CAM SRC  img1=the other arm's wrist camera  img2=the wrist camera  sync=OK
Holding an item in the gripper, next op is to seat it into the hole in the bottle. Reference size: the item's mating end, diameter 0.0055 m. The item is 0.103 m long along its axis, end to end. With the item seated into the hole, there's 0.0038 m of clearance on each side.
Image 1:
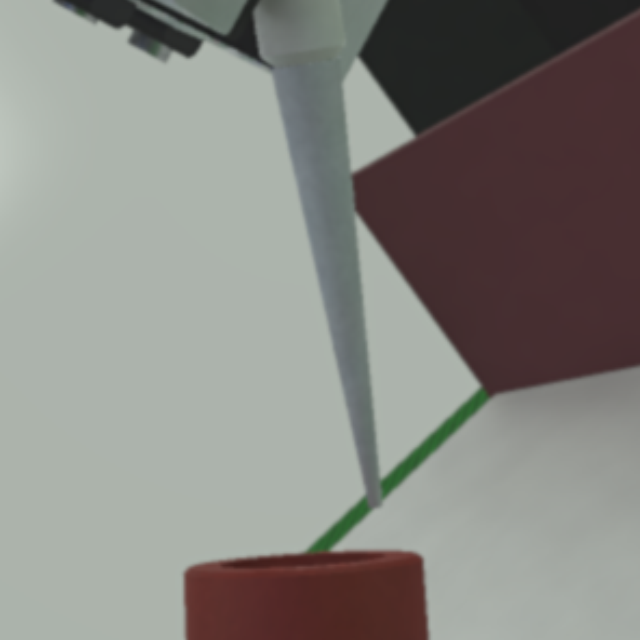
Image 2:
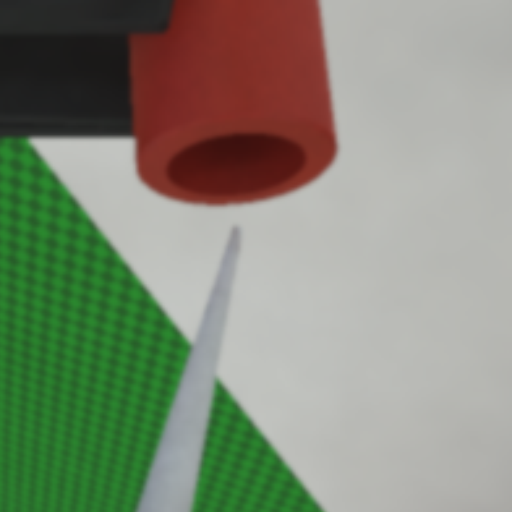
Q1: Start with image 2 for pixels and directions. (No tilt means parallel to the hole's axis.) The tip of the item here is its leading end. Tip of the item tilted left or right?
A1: Right
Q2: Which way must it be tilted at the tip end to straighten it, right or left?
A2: left
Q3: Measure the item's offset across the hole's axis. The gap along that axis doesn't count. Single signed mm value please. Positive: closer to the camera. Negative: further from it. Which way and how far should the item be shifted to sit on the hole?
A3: 6
